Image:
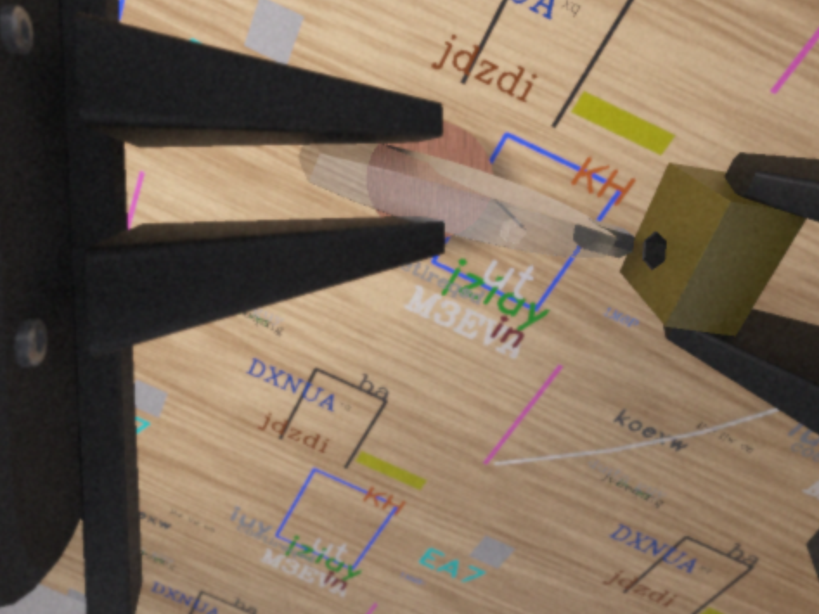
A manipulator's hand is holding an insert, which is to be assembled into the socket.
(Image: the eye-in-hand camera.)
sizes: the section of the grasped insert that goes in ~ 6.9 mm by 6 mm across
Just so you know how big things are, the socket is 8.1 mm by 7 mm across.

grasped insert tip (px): [622, 243]
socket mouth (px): [654, 250]
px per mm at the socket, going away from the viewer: 3.0
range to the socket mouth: 12.6 cm
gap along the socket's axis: 5.4 mm
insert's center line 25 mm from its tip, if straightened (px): [515, 227]
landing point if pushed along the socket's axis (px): [644, 246]
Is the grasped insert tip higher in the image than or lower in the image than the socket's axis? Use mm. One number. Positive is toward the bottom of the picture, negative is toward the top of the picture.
-0.5
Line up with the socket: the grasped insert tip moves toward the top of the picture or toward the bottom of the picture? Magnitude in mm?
0.5 mm down
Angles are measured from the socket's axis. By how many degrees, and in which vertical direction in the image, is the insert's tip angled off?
5° down
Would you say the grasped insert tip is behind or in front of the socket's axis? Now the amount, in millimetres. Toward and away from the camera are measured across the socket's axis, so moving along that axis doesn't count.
3.4 mm behind
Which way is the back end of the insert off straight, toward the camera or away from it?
Toward the camera, by 20°.
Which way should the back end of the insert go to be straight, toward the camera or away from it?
Away from the camera, by 20°.
